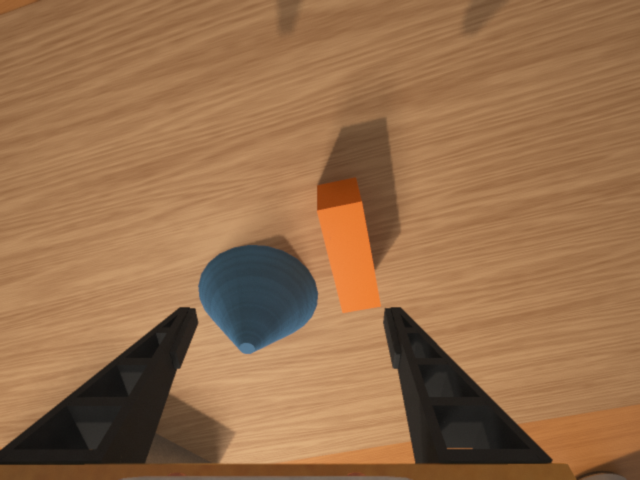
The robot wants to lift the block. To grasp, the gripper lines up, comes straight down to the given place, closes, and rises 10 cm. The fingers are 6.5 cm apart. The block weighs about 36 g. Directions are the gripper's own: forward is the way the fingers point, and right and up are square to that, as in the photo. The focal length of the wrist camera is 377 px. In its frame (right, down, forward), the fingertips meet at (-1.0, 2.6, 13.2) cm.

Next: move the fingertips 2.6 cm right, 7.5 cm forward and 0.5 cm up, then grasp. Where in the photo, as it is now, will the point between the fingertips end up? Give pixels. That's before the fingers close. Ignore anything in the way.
(349, 209)

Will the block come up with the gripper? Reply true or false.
true
